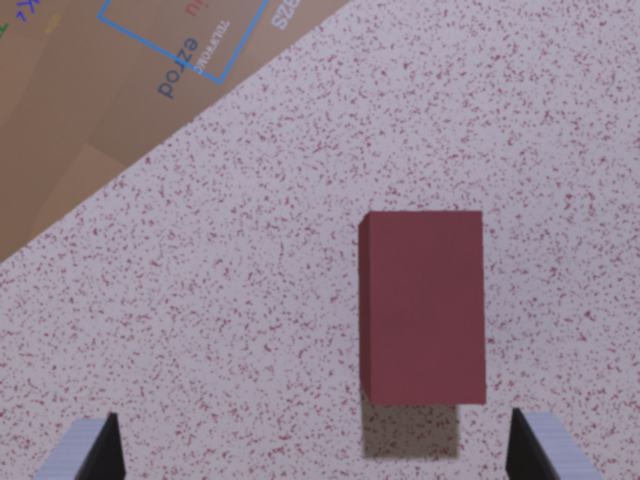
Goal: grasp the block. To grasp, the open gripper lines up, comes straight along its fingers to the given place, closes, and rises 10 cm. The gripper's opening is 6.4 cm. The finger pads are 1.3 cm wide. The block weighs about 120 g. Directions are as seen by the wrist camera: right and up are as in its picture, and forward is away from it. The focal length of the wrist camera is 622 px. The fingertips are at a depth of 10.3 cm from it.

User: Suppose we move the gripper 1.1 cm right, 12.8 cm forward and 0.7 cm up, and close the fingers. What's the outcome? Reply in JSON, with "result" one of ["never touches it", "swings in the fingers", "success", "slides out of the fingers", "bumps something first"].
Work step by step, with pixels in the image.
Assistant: Open fingertips: [261, 310] and [433, 308]
Their height above the table: 3.1 cm
Way in: a finger hits the block at [450, 364].
Answer: {"result": "bumps something first"}
